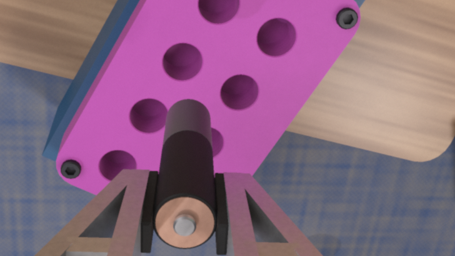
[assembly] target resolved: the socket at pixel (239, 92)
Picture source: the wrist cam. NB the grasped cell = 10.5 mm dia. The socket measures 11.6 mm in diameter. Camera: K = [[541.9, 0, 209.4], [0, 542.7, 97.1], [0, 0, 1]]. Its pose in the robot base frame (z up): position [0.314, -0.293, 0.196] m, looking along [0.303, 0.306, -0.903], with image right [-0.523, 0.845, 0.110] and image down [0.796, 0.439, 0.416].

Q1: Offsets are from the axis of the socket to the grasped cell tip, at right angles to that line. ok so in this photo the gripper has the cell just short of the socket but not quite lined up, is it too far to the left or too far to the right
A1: too far to the left

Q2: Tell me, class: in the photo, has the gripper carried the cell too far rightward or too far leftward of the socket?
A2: It has carried it too far leftward.

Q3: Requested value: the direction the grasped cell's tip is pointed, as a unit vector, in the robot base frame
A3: [0.02, 0.12, -0.99]

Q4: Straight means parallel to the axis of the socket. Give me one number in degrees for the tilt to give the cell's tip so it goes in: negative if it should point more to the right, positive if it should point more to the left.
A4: +4°

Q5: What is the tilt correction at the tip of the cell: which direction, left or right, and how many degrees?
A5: Left, 4°

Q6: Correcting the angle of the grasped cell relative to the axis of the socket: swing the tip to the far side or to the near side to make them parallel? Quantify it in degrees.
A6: 6° to the near side

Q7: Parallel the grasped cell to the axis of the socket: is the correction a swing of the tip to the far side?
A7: no

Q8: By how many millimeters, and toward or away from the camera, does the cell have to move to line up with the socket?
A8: 12.7 mm away from the camera.

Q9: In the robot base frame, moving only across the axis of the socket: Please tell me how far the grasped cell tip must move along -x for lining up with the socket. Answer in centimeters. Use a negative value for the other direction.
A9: 0.21

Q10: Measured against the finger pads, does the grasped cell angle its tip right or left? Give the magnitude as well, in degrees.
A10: 0°

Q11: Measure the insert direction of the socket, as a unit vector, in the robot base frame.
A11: [0.00, 0.00, -1.00]

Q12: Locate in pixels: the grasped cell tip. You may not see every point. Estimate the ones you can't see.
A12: [188, 119]

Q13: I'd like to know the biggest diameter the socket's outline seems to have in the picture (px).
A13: 38

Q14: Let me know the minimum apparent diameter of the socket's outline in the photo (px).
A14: 34

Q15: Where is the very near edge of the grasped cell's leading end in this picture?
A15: [182, 99]

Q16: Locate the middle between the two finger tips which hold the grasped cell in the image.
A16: [186, 184]

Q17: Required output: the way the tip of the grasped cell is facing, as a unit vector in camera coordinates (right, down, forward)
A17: [-0.02, -0.34, 0.94]

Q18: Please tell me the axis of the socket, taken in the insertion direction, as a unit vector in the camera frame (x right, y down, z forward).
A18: [-0.11, -0.42, 0.90]

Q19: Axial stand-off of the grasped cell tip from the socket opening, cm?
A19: 3.22 cm
